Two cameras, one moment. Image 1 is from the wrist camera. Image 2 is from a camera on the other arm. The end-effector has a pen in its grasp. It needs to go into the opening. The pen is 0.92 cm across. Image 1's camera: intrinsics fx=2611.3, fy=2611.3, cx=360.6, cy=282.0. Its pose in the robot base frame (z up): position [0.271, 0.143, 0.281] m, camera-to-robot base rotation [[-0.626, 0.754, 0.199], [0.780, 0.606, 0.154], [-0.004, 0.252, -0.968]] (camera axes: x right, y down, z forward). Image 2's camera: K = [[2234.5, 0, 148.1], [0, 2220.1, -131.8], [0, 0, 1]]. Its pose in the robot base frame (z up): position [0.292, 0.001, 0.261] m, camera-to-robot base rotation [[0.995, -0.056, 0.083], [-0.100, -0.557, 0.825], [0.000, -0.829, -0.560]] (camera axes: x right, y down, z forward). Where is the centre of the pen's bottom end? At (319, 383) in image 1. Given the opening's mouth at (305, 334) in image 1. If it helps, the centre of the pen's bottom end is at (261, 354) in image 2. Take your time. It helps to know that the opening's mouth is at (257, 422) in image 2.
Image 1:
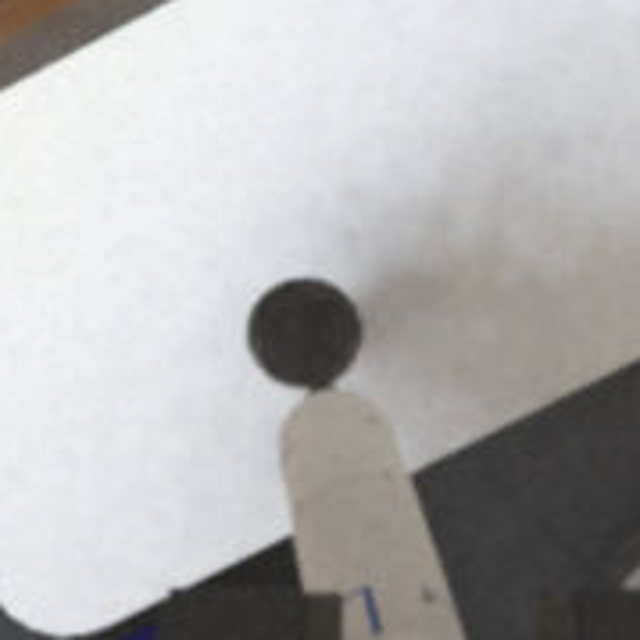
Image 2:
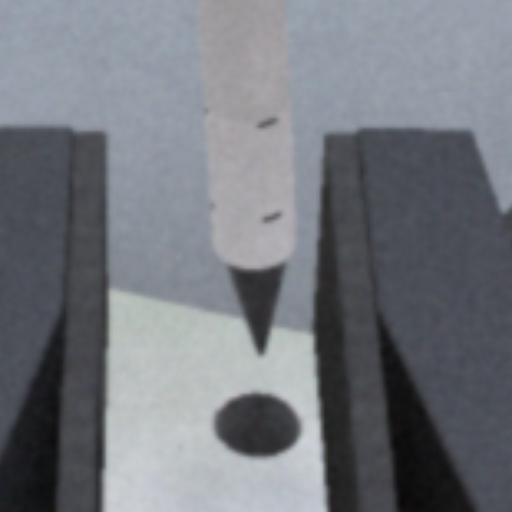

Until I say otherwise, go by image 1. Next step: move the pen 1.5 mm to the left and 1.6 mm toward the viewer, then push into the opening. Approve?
No. Tilt the pen's rear end 5.6° to the left, pivoting on its leading end. Then make that move, and push it straight in.
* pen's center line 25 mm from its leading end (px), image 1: (345, 480)
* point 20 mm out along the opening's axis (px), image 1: (298, 402)
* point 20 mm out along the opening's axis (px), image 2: (262, 299)
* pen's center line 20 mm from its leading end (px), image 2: (253, 217)
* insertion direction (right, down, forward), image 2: [0.00, 0.83, 0.56]
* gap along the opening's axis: 9.1 mm
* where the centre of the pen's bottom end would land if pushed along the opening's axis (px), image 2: (259, 408)
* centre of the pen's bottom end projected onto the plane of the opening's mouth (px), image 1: (321, 353)
